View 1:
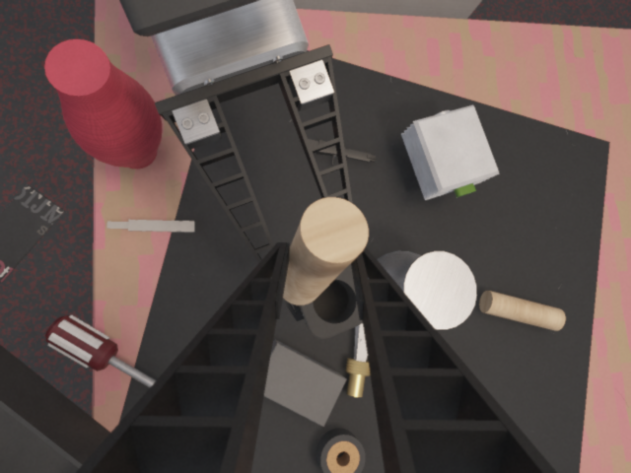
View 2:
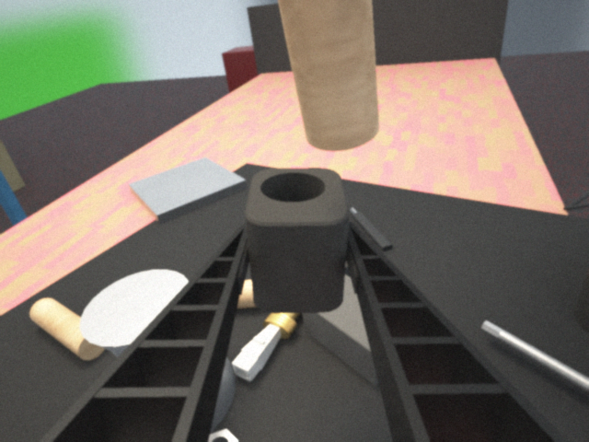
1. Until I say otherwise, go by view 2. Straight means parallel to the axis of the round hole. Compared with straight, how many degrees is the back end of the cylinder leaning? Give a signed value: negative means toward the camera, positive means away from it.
-10°
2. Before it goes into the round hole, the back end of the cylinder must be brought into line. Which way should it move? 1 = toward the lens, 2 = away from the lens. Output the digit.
2
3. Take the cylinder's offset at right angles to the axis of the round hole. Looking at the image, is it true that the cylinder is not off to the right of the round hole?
No
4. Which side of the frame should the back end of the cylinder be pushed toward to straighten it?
Right
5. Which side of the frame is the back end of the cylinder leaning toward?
Left
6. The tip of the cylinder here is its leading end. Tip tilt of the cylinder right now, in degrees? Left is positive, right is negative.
-10°
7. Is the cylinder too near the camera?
Yes
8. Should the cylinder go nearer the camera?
No
